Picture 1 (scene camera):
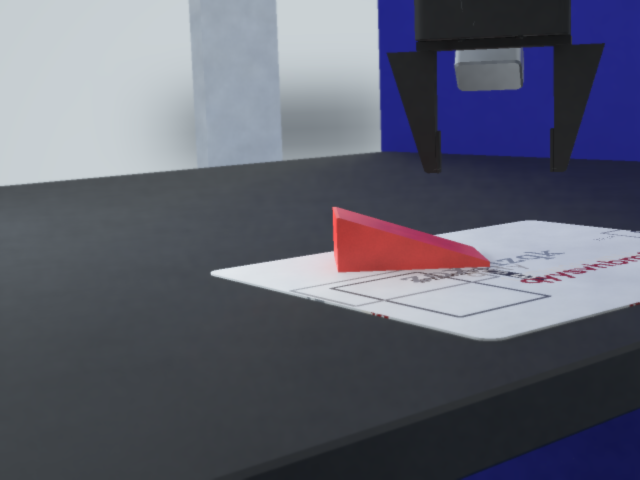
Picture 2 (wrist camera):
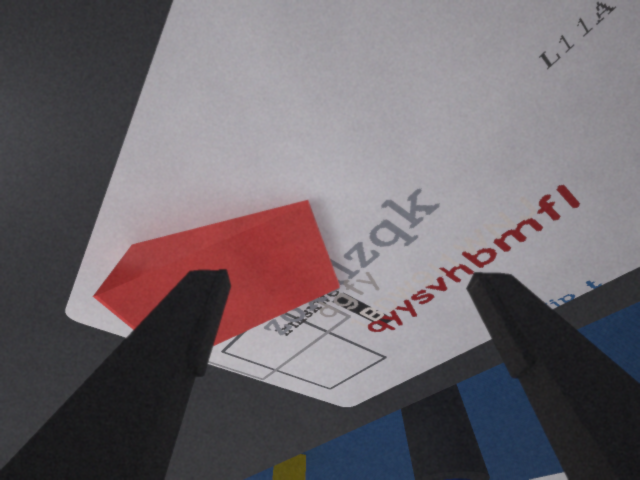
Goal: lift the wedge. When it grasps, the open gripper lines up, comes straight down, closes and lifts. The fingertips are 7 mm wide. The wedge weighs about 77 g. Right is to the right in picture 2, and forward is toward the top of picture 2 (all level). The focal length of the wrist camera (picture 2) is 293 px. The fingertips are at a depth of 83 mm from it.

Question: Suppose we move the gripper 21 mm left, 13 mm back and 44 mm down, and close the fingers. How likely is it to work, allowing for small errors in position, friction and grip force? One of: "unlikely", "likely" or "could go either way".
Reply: unlikely

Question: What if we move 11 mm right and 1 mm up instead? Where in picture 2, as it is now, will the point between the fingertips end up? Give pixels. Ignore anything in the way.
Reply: [390, 280]

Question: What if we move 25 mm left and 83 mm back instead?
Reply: [285, 401]

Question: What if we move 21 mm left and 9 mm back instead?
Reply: [277, 299]
